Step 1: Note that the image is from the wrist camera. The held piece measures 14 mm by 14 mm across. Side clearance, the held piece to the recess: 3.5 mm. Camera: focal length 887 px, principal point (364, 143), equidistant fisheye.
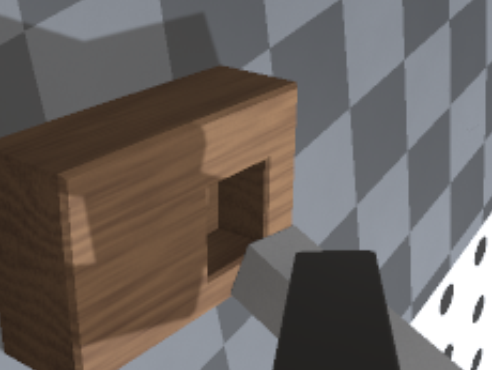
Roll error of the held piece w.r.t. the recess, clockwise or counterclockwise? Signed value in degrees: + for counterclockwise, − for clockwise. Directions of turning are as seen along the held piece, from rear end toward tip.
0
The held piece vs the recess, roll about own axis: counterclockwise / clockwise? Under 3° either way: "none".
none
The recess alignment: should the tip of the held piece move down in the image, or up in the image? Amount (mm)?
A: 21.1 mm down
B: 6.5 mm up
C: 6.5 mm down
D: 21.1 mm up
B
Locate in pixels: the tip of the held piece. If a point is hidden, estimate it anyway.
(260, 257)
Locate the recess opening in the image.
(239, 218)
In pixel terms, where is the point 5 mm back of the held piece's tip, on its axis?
(277, 272)
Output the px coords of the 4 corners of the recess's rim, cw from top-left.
(209, 188), (268, 160), (266, 244), (209, 278)
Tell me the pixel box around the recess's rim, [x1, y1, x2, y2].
[209, 160, 268, 278]
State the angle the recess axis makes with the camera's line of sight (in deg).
57°
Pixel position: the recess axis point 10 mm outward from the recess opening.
(277, 230)
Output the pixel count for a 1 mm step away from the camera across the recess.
2.5
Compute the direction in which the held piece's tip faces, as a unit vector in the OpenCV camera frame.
[-0.72, -0.57, 0.39]
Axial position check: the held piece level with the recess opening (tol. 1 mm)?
No
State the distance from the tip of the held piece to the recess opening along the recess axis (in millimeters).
9.5 mm
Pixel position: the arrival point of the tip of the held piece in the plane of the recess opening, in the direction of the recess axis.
(225, 245)
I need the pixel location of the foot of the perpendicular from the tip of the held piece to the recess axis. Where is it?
(275, 230)
